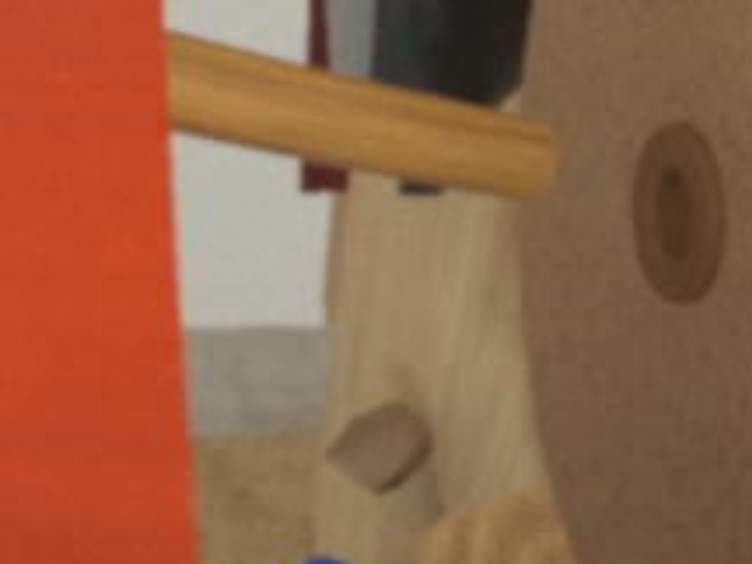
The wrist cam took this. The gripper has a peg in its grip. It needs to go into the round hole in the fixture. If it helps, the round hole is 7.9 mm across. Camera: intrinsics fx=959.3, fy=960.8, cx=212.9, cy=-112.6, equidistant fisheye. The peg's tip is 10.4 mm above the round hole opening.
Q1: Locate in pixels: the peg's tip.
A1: [534, 161]

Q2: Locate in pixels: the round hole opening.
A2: [667, 214]

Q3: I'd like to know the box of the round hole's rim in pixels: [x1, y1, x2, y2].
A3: [648, 170, 688, 259]

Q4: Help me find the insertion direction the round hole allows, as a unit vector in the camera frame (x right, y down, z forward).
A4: [1.00, 0.00, 0.00]

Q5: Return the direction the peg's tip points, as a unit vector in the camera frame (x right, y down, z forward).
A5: [0.91, 0.29, 0.29]

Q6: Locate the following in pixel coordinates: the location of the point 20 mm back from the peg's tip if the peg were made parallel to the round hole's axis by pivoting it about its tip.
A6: [312, 170]

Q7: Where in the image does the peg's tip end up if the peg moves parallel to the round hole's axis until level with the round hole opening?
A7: [638, 153]

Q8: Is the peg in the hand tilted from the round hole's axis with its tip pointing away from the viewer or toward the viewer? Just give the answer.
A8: Away

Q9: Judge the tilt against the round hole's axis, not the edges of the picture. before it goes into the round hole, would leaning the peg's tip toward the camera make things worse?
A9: no

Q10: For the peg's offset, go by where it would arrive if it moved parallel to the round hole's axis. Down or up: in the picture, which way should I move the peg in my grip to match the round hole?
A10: down

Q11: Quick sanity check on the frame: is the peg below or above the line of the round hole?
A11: Above

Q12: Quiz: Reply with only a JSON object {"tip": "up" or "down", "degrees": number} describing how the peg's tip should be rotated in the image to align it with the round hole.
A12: {"tip": "up", "degrees": 10}

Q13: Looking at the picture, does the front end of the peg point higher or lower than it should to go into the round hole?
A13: lower

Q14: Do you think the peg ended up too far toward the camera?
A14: No

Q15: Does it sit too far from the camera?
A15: Yes.
